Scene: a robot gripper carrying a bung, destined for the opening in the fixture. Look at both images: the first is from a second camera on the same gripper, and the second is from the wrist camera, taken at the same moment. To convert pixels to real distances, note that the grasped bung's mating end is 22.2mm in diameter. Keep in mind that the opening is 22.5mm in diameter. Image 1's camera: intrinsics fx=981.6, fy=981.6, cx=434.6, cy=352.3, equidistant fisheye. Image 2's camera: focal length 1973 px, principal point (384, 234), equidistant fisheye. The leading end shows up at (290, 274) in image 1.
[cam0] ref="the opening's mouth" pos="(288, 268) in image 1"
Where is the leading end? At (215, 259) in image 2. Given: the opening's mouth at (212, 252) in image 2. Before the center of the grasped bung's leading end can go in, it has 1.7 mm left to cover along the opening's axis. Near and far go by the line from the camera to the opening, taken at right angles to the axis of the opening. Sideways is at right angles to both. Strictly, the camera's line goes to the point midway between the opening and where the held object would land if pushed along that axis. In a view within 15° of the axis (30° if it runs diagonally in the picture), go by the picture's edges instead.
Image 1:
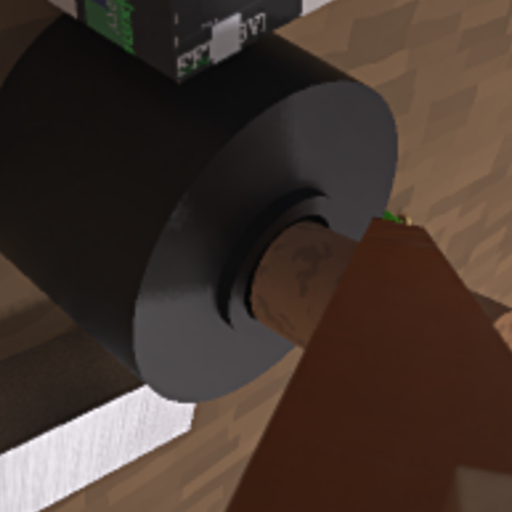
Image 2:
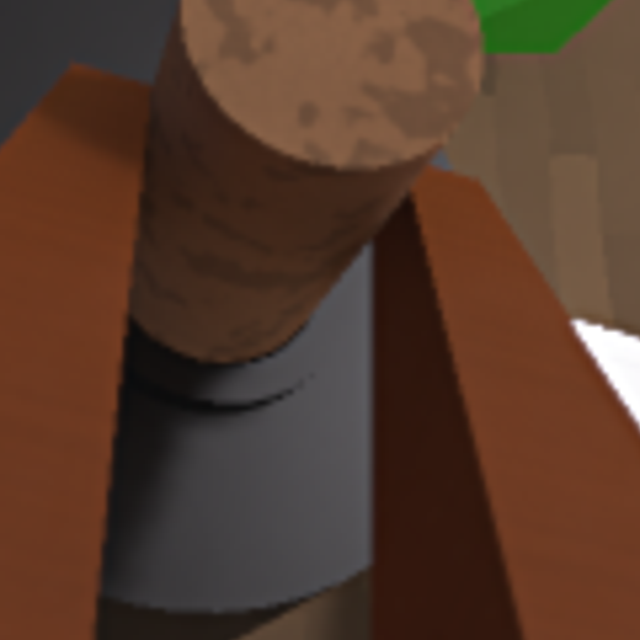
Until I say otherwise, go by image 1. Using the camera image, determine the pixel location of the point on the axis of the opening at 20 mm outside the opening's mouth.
(371, 328)
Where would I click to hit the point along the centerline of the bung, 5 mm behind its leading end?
(311, 285)
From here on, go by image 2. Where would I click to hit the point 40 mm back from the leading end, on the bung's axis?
(328, 42)
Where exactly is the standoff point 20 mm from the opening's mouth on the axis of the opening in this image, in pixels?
(296, 165)
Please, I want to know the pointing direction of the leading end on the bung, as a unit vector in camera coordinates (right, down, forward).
[-0.29, 0.42, 0.86]
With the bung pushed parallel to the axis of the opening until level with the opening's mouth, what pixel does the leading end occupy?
(208, 266)
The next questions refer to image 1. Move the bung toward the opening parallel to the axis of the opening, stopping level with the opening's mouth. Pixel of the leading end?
(283, 269)
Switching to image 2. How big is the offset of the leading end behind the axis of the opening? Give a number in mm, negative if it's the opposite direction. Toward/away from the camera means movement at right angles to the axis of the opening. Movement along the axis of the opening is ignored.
-1.4
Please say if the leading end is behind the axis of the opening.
no
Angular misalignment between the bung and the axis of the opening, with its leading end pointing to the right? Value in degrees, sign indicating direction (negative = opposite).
8
